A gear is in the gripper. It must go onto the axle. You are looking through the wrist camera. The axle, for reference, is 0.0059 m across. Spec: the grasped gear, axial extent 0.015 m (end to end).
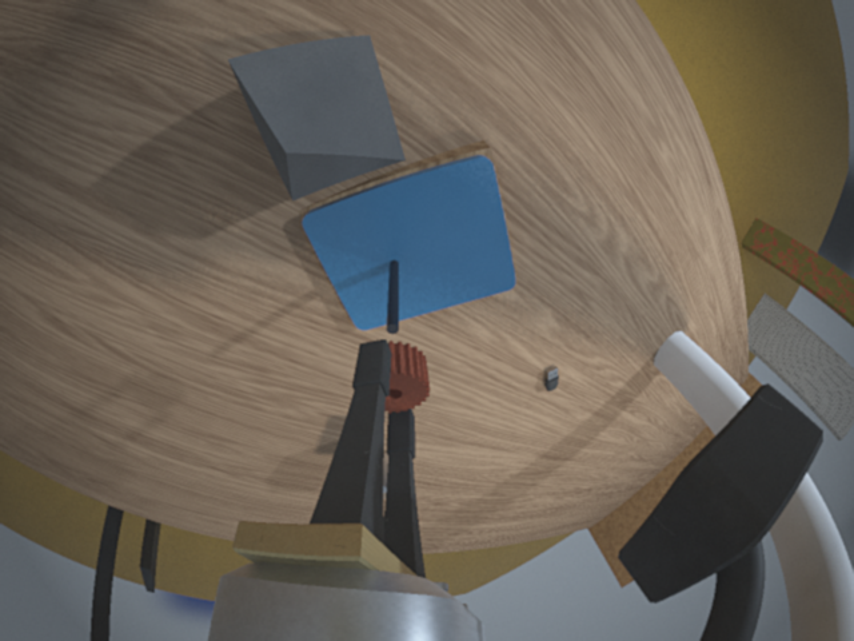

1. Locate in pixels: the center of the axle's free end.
[392, 329]
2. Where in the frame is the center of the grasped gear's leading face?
[391, 364]
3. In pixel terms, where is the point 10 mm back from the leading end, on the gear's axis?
[392, 384]
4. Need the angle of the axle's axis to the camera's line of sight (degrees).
40
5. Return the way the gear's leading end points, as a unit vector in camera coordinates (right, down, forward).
[-0.10, -0.70, 0.70]
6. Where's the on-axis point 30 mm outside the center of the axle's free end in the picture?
[391, 379]
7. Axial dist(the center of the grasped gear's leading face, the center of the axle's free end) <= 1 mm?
no
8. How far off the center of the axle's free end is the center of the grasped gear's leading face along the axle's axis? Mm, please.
21.9 mm
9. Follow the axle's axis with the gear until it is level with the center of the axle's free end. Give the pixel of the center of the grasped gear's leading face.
[392, 329]
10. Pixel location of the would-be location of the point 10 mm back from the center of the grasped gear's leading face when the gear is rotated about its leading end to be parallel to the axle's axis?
[391, 382]
